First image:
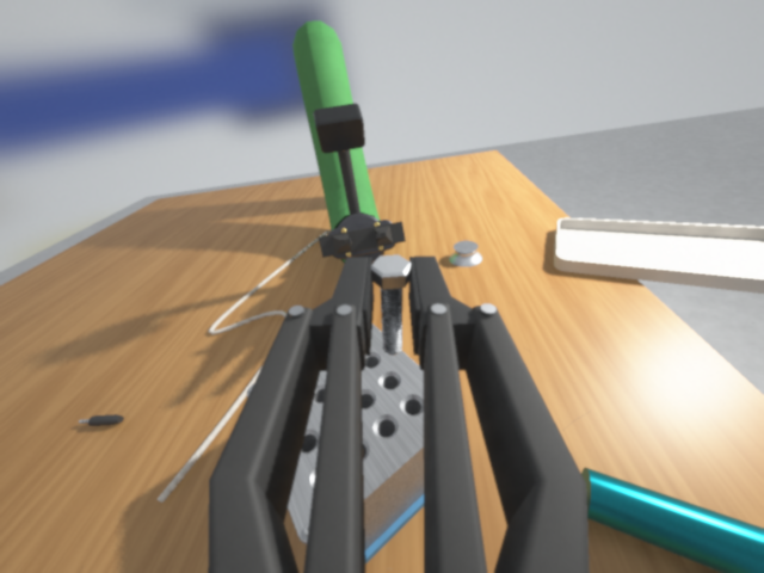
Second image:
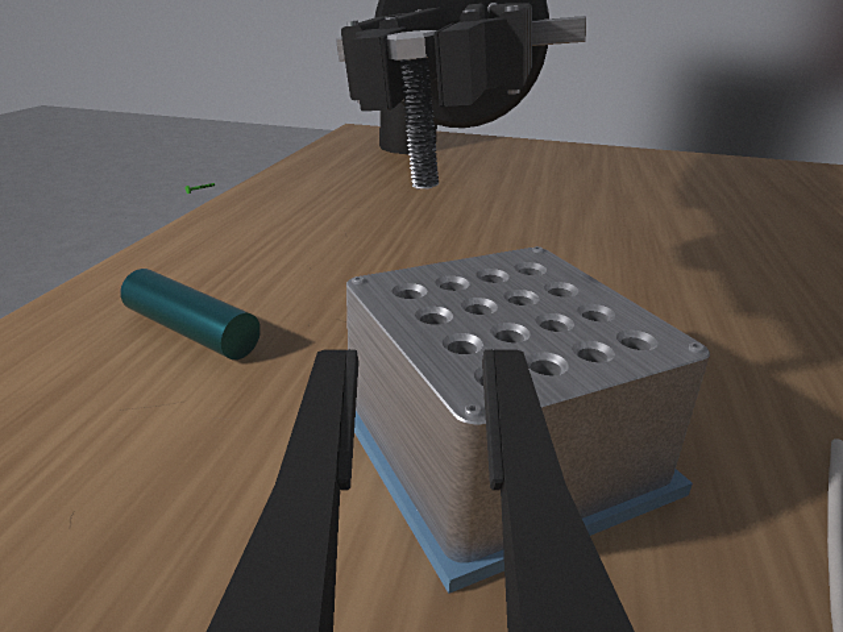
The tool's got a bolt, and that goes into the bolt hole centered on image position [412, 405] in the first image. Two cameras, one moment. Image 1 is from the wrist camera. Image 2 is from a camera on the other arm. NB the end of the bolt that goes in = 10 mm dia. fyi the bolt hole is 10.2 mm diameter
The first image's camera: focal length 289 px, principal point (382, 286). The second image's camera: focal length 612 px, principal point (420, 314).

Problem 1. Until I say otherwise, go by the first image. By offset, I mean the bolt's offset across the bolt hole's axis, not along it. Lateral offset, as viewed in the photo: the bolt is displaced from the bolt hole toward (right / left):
Left
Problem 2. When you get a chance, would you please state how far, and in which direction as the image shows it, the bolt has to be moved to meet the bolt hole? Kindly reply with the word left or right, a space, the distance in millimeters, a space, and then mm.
right 5.3 mm
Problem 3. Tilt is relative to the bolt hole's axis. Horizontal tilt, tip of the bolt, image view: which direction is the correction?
Right
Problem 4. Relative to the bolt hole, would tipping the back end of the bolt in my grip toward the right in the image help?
No
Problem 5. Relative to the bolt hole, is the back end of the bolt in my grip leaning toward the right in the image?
Yes
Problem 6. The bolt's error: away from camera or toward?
Away from the camera.
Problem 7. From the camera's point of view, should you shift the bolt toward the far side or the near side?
The near side
